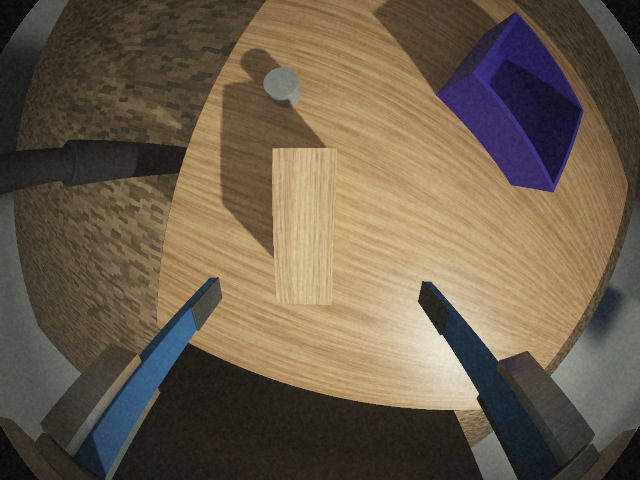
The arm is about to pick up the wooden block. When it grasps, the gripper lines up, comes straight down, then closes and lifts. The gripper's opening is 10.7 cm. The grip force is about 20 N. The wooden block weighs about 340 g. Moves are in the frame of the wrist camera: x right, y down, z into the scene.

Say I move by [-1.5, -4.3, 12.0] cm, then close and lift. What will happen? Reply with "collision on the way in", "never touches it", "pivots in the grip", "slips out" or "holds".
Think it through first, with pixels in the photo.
Open fingertips: [254, 223] and [357, 224]
Their height above the table: 3.6 cm
Way in: clear.
The fingers overlap it by 3.9 cm from their tips.
Width at the pads: 5.2 cm
Once gripped, the pads press on it head-on.
Weight: about 340 g
Center of mass: [306, 223], 0.2 cm horizontally from the middle of where it's gripped
The pads can hold that.
Answer: holds

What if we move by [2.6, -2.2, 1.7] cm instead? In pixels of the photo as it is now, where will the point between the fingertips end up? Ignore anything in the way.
[365, 247]

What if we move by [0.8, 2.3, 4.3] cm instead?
[331, 310]
